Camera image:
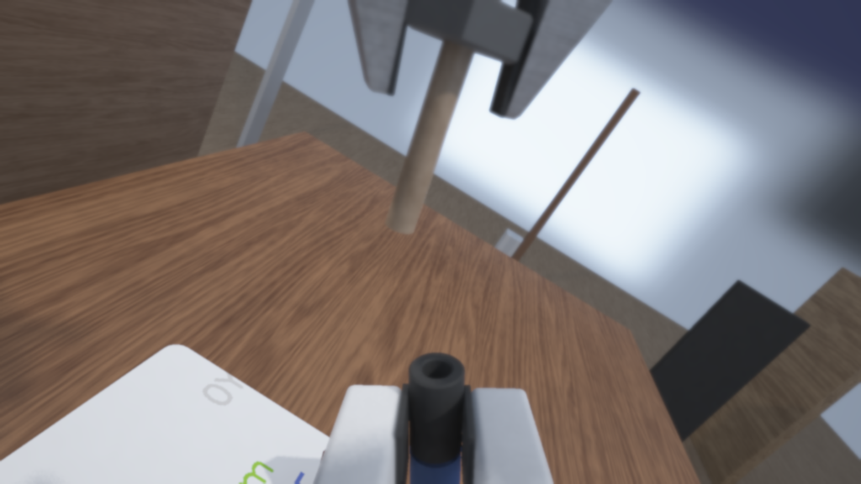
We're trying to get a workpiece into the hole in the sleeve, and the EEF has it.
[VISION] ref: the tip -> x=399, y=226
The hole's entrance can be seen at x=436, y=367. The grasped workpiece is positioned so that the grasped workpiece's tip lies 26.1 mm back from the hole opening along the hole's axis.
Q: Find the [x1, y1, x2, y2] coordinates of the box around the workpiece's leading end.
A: [385, 220, 413, 233]
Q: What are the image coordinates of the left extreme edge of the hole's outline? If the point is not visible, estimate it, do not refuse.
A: x=421, y=368
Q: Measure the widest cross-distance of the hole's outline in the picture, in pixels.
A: 30
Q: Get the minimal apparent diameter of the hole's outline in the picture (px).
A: 19
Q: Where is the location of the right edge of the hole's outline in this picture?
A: x=451, y=367
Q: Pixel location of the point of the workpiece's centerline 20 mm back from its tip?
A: x=436, y=113
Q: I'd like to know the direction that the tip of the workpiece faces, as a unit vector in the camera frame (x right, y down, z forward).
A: [-0.32, 0.88, 0.35]
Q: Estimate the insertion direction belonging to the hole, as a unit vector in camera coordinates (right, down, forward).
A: [-0.01, 0.93, 0.37]
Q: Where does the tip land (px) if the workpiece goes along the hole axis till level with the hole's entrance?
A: x=401, y=353
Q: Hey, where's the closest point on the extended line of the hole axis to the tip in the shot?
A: x=438, y=236
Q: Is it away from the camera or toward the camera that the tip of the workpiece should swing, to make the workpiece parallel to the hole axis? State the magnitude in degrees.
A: 1° toward
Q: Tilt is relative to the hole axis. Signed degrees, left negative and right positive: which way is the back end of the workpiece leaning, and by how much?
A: +18°
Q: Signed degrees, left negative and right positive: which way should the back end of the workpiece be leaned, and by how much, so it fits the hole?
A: -18°
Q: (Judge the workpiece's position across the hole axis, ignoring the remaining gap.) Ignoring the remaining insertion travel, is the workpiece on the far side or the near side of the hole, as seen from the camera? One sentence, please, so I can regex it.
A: It is on the far side.
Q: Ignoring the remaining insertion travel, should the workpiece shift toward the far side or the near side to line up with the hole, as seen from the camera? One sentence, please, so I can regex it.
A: It should shift toward the near side.
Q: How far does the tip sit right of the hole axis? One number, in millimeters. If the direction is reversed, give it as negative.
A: -6.6
